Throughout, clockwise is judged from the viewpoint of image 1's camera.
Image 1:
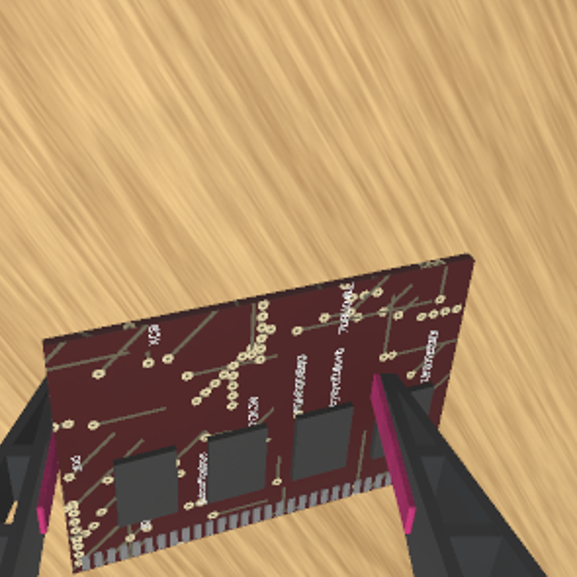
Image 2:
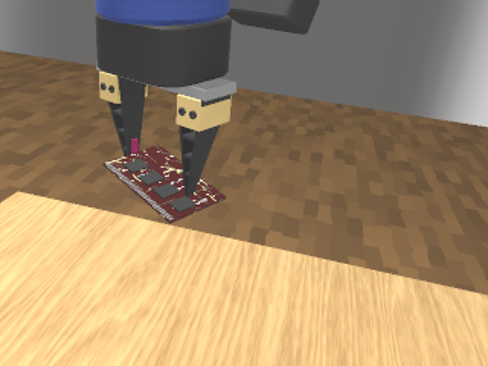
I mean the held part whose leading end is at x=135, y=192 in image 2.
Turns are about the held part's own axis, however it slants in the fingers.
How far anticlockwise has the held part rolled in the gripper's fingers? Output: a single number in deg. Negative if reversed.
16
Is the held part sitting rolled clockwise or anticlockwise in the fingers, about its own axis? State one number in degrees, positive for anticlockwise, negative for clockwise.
16
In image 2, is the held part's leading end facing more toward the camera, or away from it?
toward
